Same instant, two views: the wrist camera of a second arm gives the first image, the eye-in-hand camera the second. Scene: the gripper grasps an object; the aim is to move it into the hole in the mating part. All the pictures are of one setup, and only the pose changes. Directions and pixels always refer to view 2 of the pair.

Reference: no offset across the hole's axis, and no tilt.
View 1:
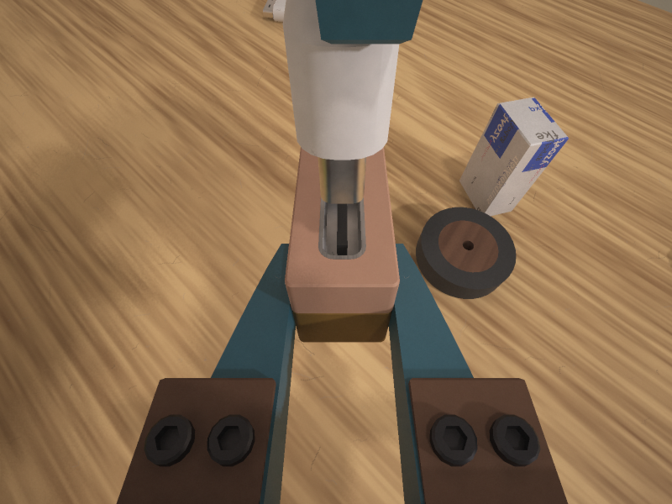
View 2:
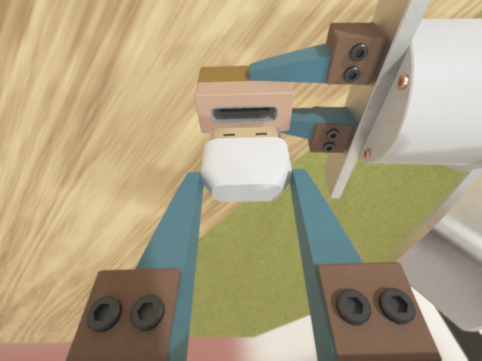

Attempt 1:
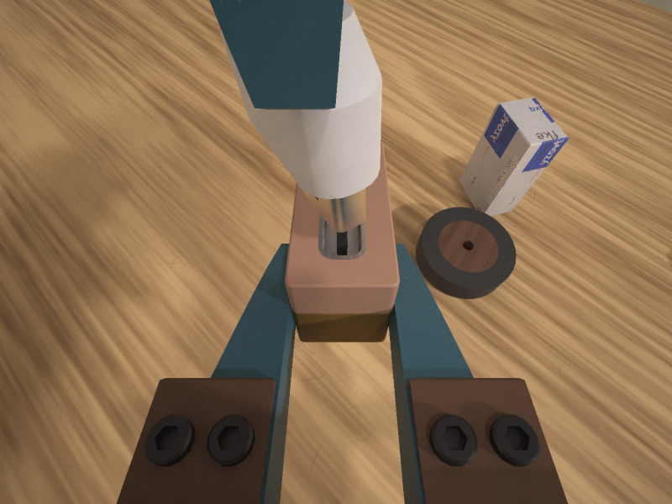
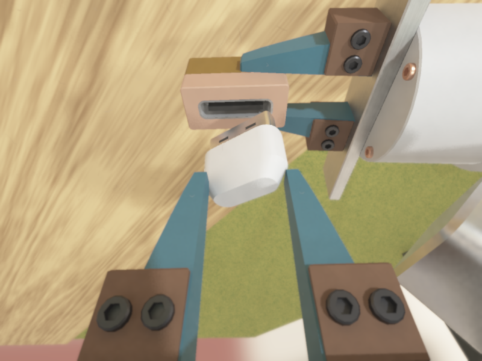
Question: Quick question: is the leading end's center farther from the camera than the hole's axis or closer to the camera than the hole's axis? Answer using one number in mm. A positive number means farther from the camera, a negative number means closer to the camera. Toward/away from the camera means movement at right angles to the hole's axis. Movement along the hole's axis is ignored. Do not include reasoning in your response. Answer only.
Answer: 4.6
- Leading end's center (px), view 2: [241, 130]
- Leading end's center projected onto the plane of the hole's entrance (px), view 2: [240, 119]
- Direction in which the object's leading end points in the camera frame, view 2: [-0.05, -0.80, 0.60]
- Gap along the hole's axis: 6.9 mm
